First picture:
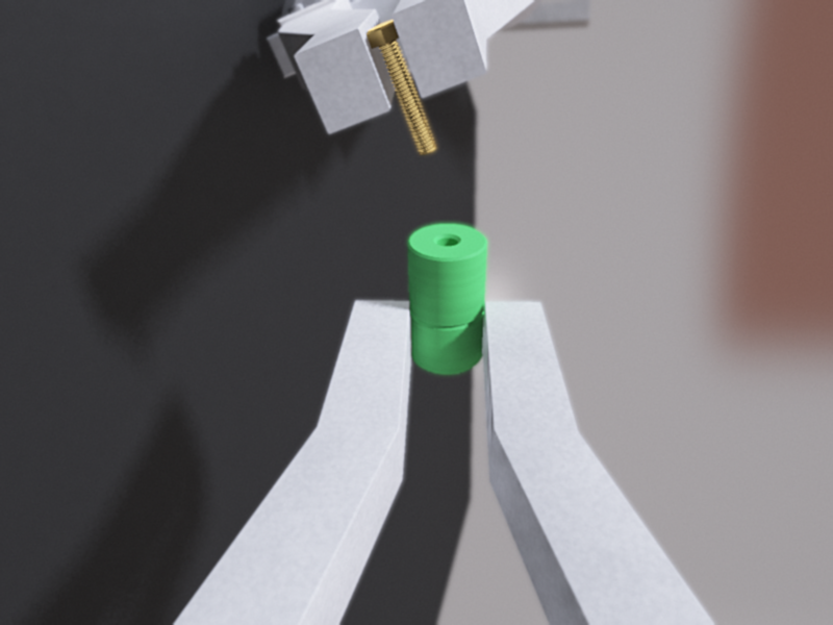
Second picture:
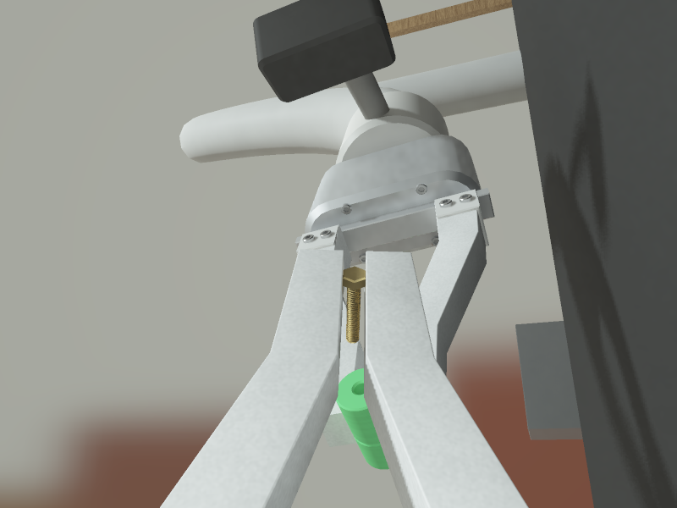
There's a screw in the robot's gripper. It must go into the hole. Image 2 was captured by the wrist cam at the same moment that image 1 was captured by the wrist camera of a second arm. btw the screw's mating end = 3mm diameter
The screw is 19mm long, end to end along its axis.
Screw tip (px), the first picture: [428, 151]
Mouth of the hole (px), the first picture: [447, 240]
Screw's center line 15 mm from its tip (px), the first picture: [392, 54]
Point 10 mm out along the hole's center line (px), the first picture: [447, 183]
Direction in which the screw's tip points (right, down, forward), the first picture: [0.35, 0.82, 0.45]
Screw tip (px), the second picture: [352, 339]
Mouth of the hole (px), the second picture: [360, 387]
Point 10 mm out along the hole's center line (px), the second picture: [347, 358]
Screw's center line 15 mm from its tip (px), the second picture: [354, 288]
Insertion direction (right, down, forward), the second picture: [0.33, 0.80, 0.50]
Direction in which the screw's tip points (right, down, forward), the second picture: [0.00, 0.80, 0.60]
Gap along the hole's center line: 15.3 mm
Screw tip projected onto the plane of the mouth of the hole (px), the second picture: [372, 384]
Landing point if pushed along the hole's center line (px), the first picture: [429, 240]
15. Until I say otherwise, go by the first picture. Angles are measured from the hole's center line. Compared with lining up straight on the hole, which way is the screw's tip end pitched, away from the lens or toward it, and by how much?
Toward the lens, 4°
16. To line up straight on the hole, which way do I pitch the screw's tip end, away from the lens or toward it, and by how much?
Away from the lens, 4°
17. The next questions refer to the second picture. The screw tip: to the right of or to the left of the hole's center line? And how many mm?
Right, 2.9 mm
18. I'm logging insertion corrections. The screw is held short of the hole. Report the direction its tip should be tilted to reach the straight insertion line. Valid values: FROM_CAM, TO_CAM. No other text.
TO_CAM
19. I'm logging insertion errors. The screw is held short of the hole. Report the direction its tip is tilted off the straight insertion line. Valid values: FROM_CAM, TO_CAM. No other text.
FROM_CAM
